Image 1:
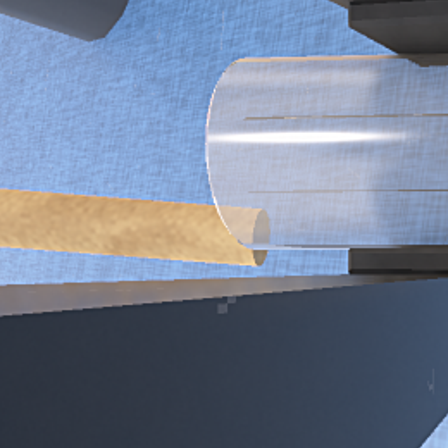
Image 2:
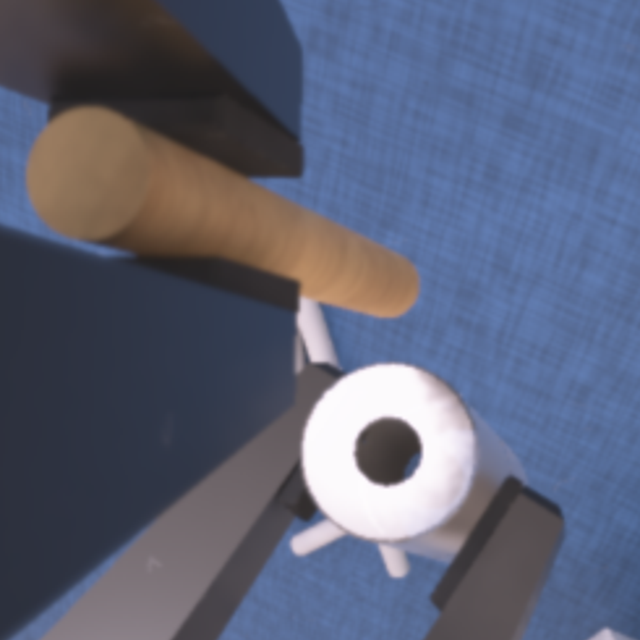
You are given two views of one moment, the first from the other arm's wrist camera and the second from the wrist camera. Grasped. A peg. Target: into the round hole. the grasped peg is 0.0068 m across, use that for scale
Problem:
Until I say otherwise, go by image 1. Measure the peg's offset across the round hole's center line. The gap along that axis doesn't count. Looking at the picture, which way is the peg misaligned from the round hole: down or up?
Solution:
Down

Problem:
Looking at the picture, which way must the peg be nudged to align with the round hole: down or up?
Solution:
Up

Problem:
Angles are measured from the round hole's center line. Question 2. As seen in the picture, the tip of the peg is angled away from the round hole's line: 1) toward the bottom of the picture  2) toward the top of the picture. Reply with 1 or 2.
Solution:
1

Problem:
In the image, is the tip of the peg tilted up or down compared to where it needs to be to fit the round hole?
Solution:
down

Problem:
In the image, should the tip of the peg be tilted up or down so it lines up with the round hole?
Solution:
up

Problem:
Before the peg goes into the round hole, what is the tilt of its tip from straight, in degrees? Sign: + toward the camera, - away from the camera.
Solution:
-7.9°

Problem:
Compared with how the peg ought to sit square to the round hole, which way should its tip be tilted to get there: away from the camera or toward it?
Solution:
Toward it

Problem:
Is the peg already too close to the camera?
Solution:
No

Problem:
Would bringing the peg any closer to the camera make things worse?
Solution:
No
